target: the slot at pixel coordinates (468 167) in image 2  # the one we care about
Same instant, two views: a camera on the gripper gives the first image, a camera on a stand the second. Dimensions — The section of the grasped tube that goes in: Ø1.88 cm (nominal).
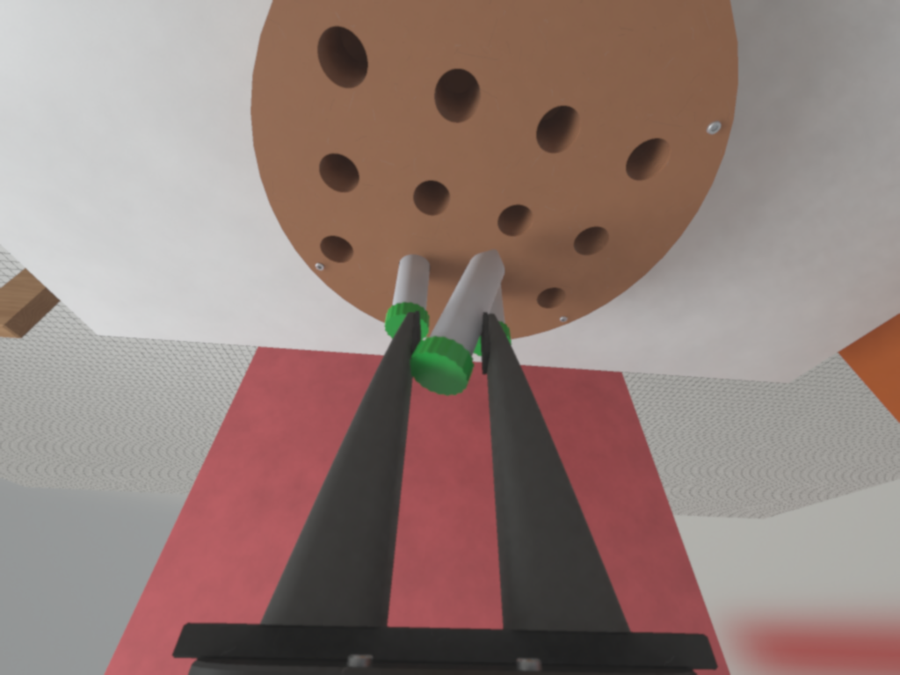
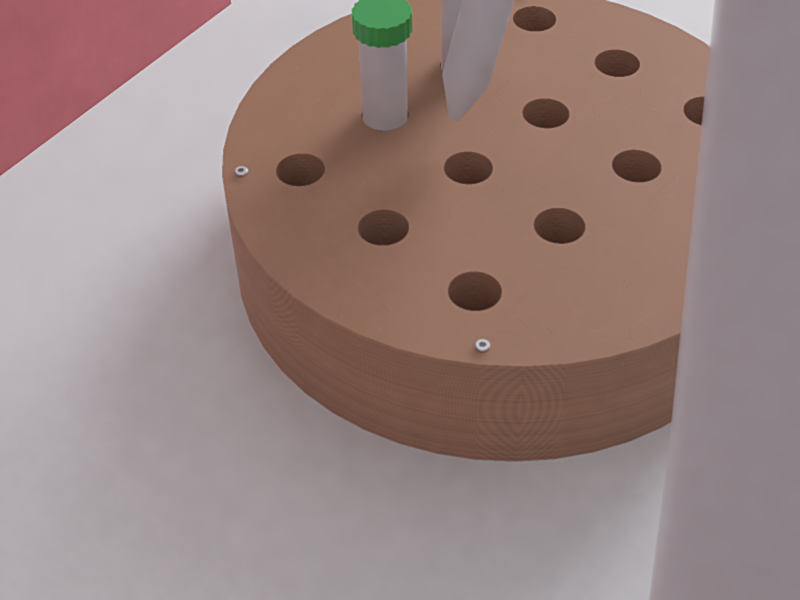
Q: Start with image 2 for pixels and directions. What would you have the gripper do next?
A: Swing the grasped tube's back end 13° left and 13° to the near side, pivoting on its tip. Shift the grasped tube 5.8 mm right and 15.5 mm to the near side. Then slide it straight in.
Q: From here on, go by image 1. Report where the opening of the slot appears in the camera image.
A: [515, 221]
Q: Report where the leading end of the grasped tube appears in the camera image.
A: [494, 253]
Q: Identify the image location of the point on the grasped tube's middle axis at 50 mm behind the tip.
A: [468, 307]
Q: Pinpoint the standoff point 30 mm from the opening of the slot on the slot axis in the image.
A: [521, 254]
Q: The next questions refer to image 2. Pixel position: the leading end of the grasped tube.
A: [454, 118]
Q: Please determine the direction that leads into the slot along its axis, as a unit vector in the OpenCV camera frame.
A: [0.02, 0.67, 0.74]
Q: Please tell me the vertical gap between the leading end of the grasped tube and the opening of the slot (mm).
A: 12.3 mm
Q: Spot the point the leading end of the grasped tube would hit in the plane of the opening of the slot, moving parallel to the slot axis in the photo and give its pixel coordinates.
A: [454, 141]
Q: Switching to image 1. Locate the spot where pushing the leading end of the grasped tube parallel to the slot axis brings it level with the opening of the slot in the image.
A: [492, 239]
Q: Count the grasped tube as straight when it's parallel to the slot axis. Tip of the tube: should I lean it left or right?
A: Left.
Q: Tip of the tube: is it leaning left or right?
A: Right.
